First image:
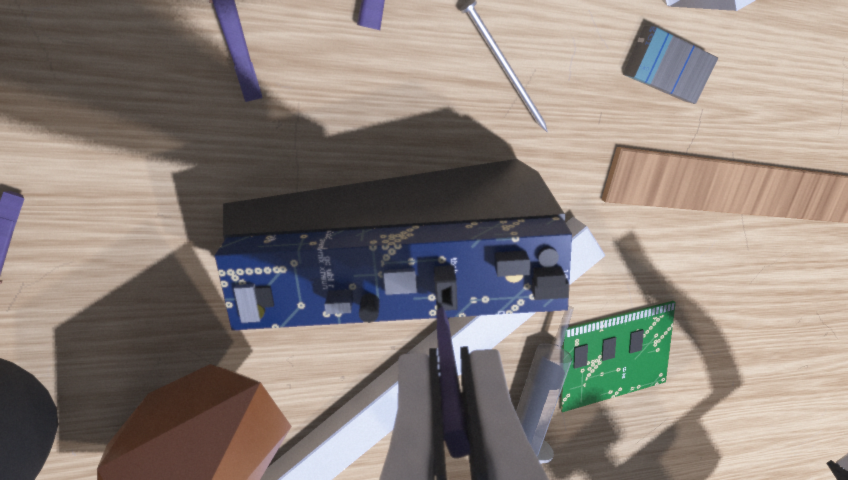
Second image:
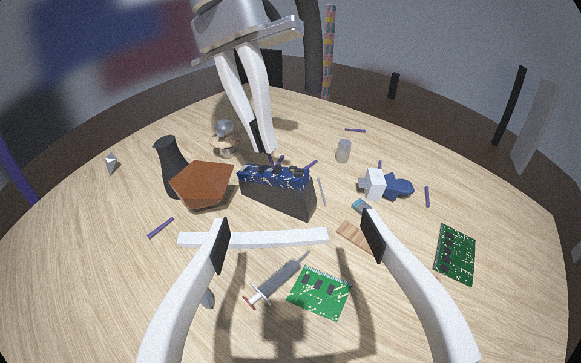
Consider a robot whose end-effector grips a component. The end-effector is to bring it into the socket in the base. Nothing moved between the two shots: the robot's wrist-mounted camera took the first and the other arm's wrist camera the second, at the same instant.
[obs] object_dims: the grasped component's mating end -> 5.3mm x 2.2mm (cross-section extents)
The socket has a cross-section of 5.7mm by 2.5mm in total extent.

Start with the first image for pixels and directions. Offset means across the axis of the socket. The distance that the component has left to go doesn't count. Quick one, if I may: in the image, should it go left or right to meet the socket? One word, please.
right
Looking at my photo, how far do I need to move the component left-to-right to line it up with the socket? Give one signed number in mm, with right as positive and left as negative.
+1.7 mm
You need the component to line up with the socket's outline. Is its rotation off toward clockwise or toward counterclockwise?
It's off toward counterclockwise.
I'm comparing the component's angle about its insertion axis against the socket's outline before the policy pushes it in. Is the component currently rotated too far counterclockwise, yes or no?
Yes.
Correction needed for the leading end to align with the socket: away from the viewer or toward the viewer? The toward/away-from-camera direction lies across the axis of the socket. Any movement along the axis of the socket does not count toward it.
toward
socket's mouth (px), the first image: [446, 296]
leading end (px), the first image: [441, 314]
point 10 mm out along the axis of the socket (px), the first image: [448, 317]
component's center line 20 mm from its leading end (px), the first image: [447, 361]
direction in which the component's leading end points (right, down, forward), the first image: [-0.04, -0.43, 0.90]
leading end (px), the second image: [273, 167]
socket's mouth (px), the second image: [276, 165]
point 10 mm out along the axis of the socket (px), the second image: [274, 158]
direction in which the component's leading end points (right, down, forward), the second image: [0.23, 0.80, 0.56]
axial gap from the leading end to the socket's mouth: 0.5 mm
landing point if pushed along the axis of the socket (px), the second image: [273, 168]
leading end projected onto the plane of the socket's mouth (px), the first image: [441, 313]
